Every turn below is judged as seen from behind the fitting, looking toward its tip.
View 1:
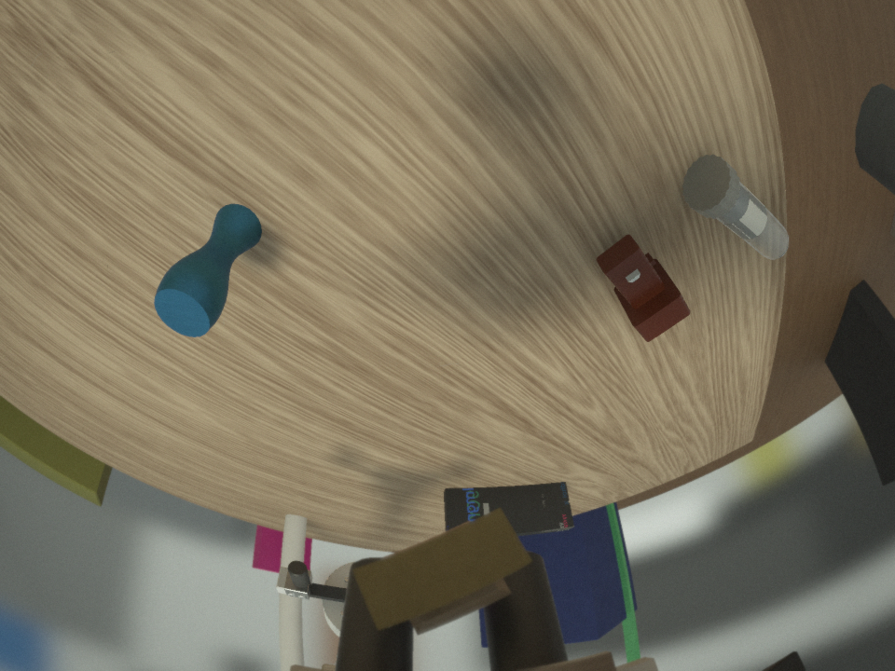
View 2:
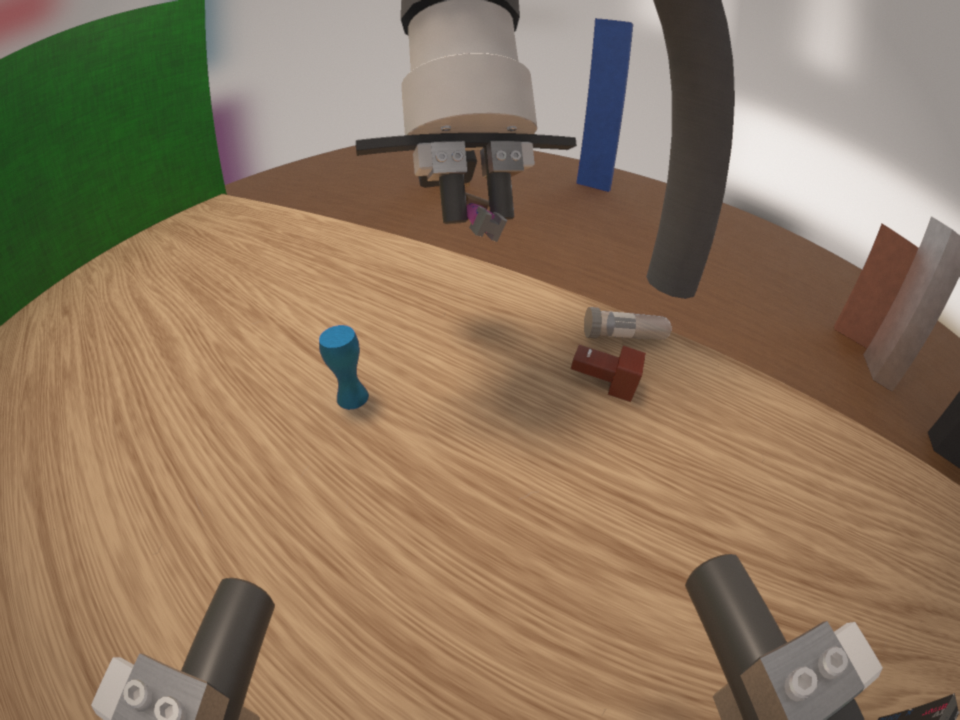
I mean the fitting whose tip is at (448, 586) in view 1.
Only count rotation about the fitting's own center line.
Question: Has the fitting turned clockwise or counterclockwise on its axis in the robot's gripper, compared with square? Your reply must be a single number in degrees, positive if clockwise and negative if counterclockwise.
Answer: -23
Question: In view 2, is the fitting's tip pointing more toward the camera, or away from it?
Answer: Toward
